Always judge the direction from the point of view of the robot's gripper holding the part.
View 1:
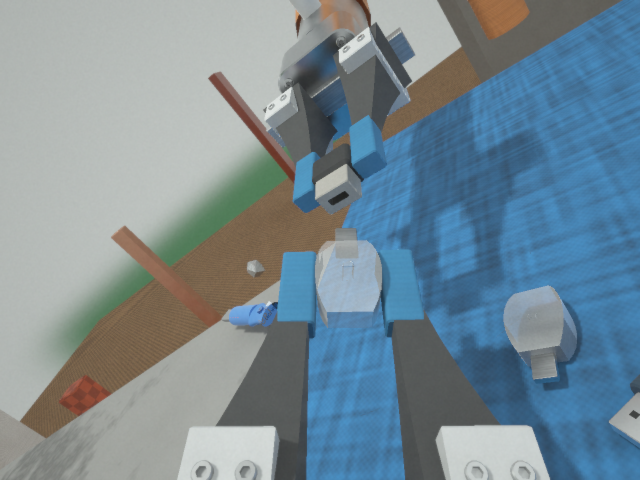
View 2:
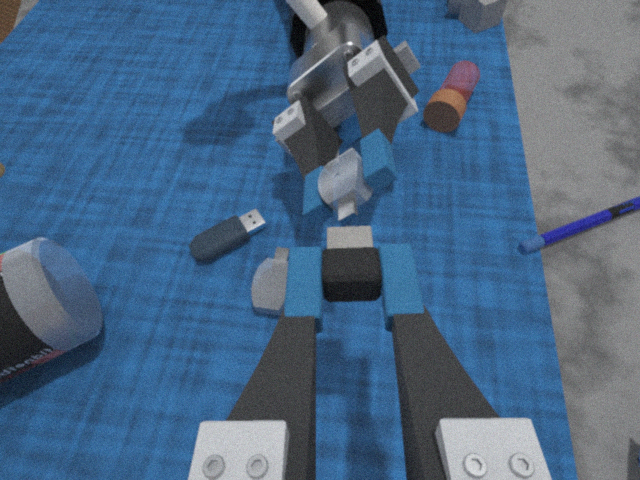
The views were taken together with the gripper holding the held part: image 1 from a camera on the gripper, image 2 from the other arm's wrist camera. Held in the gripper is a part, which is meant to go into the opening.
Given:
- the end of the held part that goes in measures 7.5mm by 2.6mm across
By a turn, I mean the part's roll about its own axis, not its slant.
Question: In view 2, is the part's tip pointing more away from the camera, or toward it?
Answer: toward
